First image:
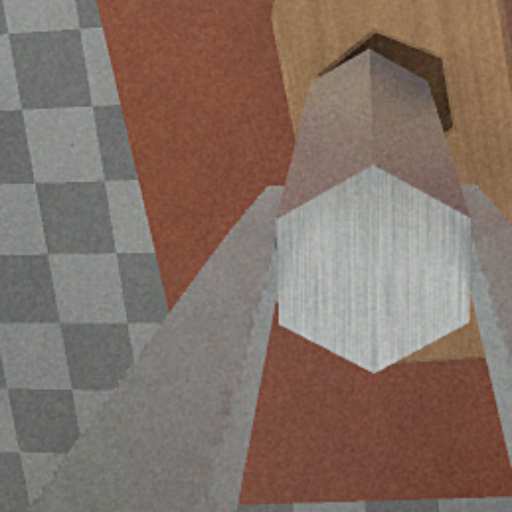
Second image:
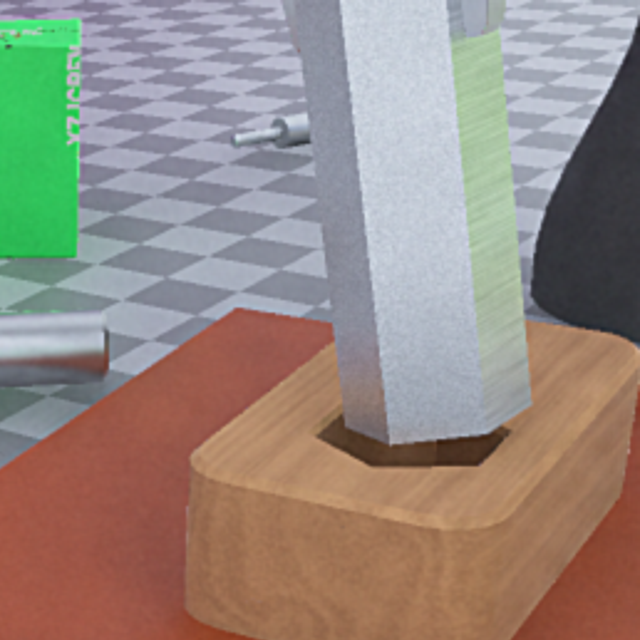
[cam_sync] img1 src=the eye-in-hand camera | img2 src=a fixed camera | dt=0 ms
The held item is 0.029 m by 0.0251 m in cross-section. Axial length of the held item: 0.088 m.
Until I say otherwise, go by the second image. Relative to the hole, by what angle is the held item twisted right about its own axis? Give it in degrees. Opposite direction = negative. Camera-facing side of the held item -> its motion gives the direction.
-10

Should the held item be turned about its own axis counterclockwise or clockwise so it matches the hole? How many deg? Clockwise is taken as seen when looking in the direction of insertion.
counterclockwise, 10 degrees

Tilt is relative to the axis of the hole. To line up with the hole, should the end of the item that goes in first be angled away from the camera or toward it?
away

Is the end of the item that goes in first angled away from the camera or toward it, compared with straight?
toward

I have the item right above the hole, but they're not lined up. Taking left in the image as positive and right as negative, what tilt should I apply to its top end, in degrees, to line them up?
-11°

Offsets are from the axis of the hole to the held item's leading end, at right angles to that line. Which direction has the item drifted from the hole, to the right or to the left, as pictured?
It has drifted to the right.

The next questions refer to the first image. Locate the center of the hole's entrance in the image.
(387, 101)

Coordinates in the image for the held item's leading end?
(369, 114)

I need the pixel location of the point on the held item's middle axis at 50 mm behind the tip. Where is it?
(371, 184)

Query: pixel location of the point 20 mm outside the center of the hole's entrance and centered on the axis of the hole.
(368, 125)

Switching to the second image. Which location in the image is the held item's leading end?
(437, 415)

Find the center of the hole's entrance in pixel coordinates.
(409, 431)

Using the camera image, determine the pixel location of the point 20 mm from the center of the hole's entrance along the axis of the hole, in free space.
(421, 314)

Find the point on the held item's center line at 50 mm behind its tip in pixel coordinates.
(404, 105)

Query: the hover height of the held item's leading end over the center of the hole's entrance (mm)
3 mm

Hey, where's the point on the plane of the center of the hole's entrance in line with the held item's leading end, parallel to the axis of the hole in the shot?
(435, 432)

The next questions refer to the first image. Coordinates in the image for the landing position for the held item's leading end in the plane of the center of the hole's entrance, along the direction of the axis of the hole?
(372, 111)
